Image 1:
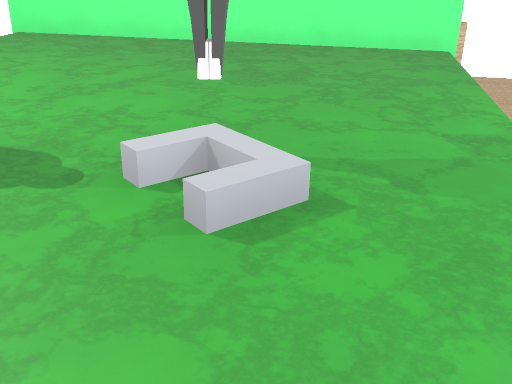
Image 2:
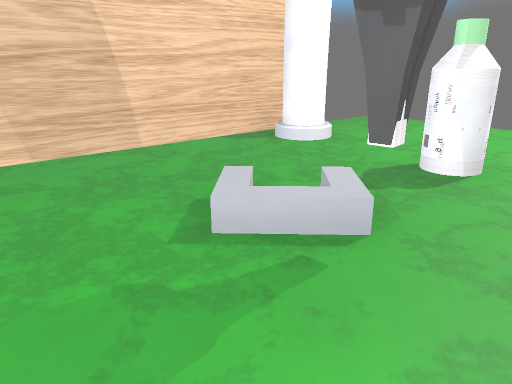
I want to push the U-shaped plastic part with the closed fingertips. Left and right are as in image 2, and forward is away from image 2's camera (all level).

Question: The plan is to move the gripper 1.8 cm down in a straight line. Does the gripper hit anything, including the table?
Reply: No.
